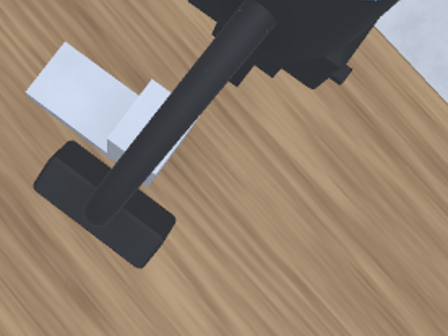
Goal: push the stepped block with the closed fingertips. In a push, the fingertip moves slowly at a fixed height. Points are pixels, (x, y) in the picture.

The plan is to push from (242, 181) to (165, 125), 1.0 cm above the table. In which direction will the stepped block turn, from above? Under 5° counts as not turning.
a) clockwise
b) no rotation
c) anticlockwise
c
